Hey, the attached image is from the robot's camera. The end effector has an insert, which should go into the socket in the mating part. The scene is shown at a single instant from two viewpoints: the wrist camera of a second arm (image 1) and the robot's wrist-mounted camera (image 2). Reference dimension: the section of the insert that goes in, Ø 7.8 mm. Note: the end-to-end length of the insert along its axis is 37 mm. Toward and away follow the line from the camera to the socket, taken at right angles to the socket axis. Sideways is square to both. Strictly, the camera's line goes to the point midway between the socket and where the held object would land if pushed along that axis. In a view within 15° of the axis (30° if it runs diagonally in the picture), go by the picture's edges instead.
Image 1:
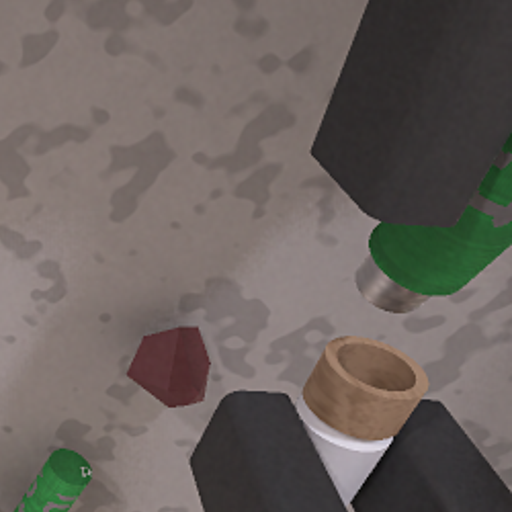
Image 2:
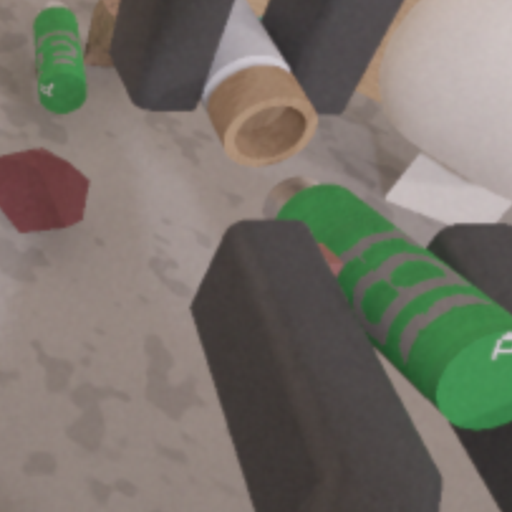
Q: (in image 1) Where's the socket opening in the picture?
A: (376, 366)

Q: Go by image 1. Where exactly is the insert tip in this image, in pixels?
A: (387, 286)

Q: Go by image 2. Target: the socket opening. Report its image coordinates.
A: (270, 133)

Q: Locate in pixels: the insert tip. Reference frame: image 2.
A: (292, 204)

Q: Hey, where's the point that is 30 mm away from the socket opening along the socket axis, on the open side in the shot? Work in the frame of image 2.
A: (373, 317)

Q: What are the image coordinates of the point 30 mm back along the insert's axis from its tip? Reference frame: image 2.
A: (446, 338)

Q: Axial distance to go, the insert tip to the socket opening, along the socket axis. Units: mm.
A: 9 mm

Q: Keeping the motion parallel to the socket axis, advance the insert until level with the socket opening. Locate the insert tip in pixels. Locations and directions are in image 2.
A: (266, 156)

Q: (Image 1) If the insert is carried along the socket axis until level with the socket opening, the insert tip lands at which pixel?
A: (353, 345)

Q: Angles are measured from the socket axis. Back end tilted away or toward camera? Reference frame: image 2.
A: toward

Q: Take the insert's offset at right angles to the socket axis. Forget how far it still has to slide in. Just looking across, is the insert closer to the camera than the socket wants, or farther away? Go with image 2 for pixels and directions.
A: farther away

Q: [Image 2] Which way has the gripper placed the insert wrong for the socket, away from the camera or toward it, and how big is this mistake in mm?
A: Away from the camera, 4 mm.

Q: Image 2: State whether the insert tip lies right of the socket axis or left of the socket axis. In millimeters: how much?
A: left, 2 mm

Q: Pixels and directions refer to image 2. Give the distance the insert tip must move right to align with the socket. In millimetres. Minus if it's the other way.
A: +2

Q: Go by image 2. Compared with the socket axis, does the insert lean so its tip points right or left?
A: left

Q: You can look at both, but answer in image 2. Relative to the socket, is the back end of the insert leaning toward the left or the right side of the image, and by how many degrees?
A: Toward the right side, 12 degrees
